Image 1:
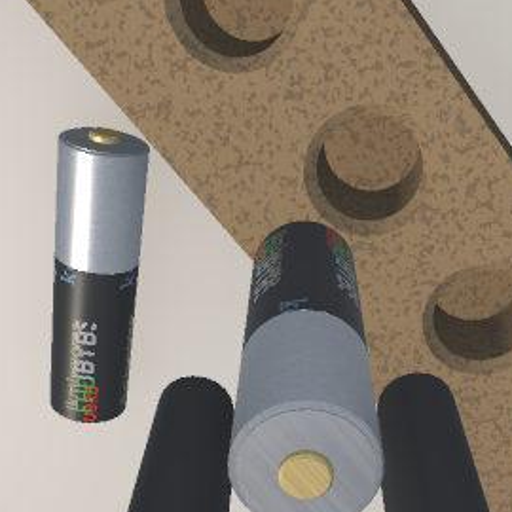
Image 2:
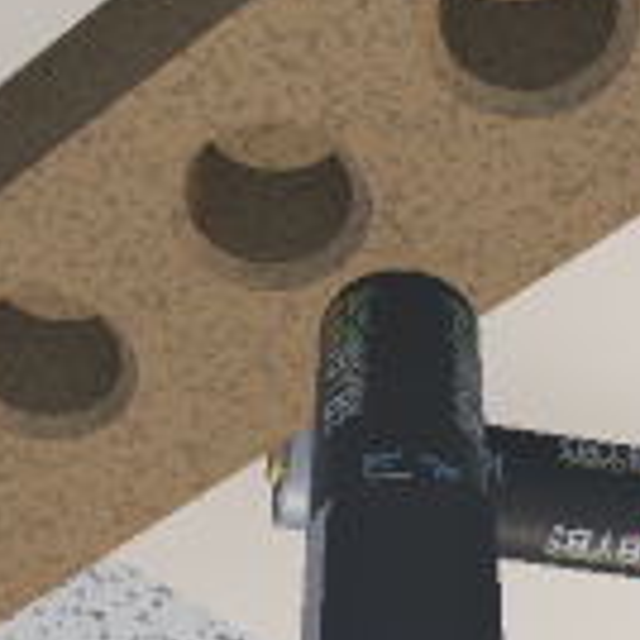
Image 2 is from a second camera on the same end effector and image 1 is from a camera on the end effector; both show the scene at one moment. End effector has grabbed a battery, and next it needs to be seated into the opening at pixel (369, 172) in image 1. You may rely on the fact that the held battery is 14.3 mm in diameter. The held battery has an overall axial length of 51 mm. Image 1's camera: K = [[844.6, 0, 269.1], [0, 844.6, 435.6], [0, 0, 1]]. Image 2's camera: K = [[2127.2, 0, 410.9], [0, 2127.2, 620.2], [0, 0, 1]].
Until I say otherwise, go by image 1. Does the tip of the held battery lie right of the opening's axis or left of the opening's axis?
Left
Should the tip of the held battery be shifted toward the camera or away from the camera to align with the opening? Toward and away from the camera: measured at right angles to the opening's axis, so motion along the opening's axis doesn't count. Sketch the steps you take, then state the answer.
Image 1: leading end at (303, 269), opening at (369, 172)
Image 2: leading end at (399, 336), opening at (268, 206)
Let g be the gap along the axis, d the offset away from image 1's camera, and s the offset to the right in image 1
s ≈ -6.6 mm
In image 1 it looks 13.6 mm out along the axis: 0.27 g + 0.96 d + 0.09 s = 13.6
In image 2 it looks 10.3 mm out along the axis: 0.58 g + 0.05 d - 0.82 s = 10.3
Solving: g = 7.3 mm, d = 12.7 mm
Answer: Toward
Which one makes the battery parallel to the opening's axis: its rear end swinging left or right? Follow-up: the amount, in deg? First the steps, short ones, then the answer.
Leading end at (303, 269)
50 mm back along its center line: (305, 470)
If it were straight, that would be at (253, 474)
The difference has a component of 51.3 px right
At about 10.96 px/mm, that's 51.3 / 10.96 = 4.7 mm
Its rear end leans asin(4.7 / 50) = 5° that way, so its leading end points left
Answer: 5 deg left
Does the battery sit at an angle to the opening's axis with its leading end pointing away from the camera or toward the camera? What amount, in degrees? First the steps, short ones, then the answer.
Leading end at (303, 269)
50 mm back along its center line: (305, 470)
If it were straight, that would be at (253, 474)
The difference has a component of 11.5 px toward the camera
At about 8.88 px/mm, that's 11.5 / 8.88 = 1.3 mm
Its rear end leans asin(1.3 / 50) = 1° that way, so its leading end points away from the camera
Answer: 1 deg away
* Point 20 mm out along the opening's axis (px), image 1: (364, 219)
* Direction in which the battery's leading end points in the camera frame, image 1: [0.03, -0.53, 0.85]
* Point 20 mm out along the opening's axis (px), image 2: (259, 350)
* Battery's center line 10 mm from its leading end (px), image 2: (398, 400)
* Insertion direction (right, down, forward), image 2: [-0.01, -0.72, 0.69]
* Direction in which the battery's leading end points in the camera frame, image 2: [0.00, -0.65, 0.76]
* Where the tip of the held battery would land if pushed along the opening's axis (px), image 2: (398, 284)
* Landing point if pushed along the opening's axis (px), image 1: (308, 250)
